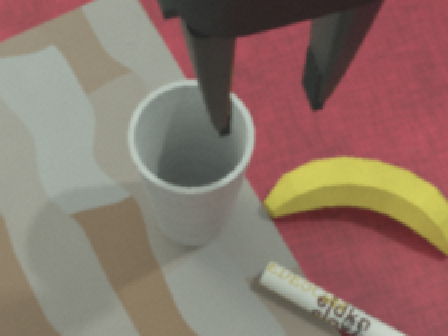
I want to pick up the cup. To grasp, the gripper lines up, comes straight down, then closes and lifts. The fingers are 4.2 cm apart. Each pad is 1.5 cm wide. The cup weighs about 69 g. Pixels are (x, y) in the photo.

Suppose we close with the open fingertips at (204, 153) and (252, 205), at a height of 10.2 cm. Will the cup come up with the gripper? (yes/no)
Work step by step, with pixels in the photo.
Way in: clear.
The fingers overlap it by 0.7 cm from their tips.
Width at the pads: 0.4 cm
Once gripped, the pads press on it about 10° from head-on.
Weight: about 69 g
Center of mass: (192, 176), 3.3 cm horizontally from the middle of where it's gripped
The pads can hold that.
Answer: yes
